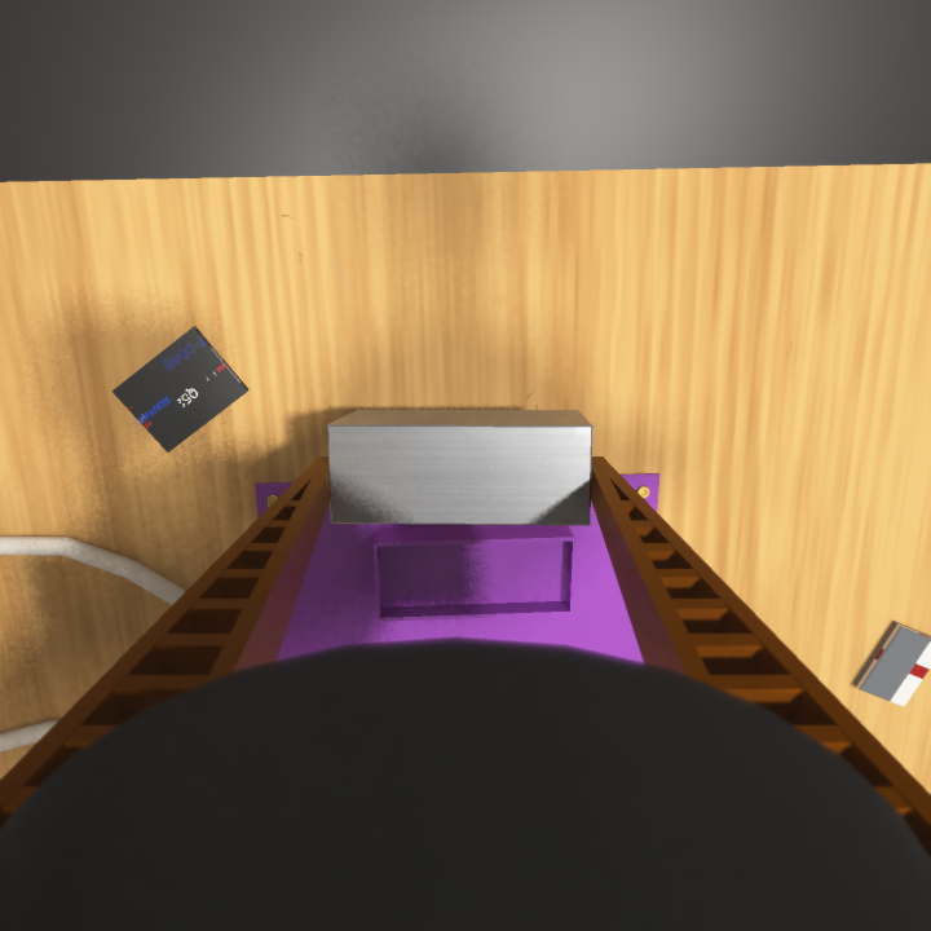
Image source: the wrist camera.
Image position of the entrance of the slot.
(475, 579)
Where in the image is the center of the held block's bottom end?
(467, 451)
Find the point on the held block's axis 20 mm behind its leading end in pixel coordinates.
(463, 463)
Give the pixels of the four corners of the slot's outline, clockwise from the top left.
(377, 546), (572, 540), (570, 611), (380, 617)
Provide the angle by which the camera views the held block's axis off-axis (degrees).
8.7°
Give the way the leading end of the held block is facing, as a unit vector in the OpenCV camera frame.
[0.05, -0.17, 0.98]
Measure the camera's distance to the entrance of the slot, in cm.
25.1 cm
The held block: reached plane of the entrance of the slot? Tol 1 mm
no
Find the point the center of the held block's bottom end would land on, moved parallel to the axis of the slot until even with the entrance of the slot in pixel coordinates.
(462, 431)
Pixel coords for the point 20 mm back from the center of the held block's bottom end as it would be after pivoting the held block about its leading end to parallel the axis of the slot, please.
(473, 473)
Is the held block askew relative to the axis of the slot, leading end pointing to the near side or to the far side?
far side
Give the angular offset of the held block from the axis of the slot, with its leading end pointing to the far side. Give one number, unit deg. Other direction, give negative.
9.2
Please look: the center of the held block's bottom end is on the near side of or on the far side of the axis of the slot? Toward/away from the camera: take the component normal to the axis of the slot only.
near side
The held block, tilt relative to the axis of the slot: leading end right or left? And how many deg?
right, 5.3°
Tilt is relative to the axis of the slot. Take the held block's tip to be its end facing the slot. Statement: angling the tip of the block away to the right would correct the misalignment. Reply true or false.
false
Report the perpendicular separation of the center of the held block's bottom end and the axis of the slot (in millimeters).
48.1 mm
